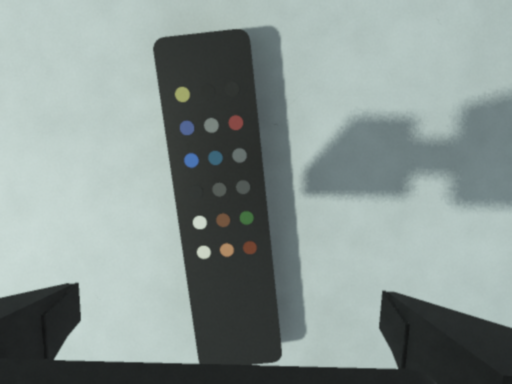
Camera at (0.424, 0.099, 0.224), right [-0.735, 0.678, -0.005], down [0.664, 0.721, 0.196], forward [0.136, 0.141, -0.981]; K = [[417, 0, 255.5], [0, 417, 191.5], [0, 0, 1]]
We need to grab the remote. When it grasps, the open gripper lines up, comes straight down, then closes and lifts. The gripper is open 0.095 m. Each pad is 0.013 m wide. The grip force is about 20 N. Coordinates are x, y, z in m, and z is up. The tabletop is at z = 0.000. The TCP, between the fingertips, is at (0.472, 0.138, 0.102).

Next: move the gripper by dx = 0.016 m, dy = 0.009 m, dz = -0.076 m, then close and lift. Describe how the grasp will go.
The fingers miss it, and close on air.

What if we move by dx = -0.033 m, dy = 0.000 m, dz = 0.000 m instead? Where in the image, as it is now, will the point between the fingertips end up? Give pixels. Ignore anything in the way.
(309, 236)

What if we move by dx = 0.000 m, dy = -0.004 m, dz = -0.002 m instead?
(222, 294)

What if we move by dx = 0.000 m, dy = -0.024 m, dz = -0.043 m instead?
(195, 217)

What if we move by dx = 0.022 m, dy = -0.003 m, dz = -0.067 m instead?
(201, 265)

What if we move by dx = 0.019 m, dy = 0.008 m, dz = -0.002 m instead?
(206, 354)

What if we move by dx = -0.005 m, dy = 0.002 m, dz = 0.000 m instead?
(246, 299)

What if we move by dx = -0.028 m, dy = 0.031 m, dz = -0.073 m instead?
(324, 243)
